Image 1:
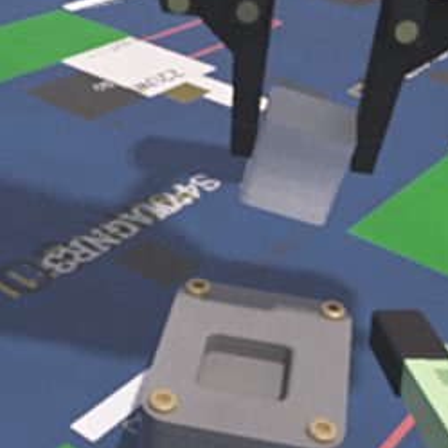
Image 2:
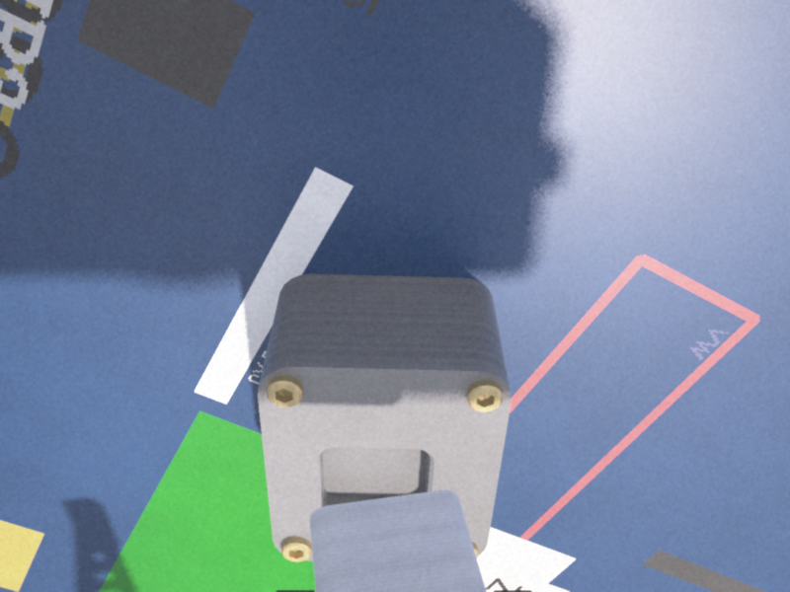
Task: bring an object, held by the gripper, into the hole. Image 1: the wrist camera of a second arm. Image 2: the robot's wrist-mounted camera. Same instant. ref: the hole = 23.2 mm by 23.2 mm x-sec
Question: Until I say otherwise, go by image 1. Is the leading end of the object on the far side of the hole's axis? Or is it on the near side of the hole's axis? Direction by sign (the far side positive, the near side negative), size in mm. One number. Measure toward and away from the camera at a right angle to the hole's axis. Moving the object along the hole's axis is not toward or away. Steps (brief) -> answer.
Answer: Image 1: leading end at (284,193), hole at (245,363)
Image 2: leading end at (385,545), hole at (374,488)
Let g be the gap along the axis, d the offset away from image 1's camera, and s the offset to the right in image 1
s ≈ 2.8 mm
In image 1 it looks 45.0 mm out along the axis: 0.77 g + 0.64 d - 0.01 s = 45.0
In image 2 it looks 8.5 mm out along the axis: 0.77 g - 0.64 d - 0.02 s = 8.5
Solving: g = 34.8 mm, d = 28.5 mm
Final answer: 28.5
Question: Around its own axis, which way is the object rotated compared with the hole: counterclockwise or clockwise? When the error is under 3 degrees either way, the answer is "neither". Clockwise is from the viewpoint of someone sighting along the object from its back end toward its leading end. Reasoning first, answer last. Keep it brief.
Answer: Across its leading end, its midline runs from (242,180) to (325,205)
Matched to the hole, that would run from (243,180) to (325,206)
So it's rolled about 2° counterclockwise
Final answer: neither
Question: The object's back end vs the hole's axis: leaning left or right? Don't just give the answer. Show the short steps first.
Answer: Leading end at (284,193)
20 mm back along its center line: (309,123)
If it were straight, that would be at (296,120)
The difference has a component of 13.7 px right
At about 4.13 px/mm, that's 13.7 / 4.13 = 3.3 mm
Its back end leans asin(3.3 / 20) = 9° that way, so its leading end points left
Final answer: right
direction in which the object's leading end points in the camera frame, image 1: [-0.24, 0.75, 0.62]
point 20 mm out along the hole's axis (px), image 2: (372,570)
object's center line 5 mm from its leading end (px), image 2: (390,573)
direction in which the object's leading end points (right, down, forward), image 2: [-0.17, -0.57, 0.81]
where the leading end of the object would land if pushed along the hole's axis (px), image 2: (387,390)
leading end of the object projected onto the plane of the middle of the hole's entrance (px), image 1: (266,302)
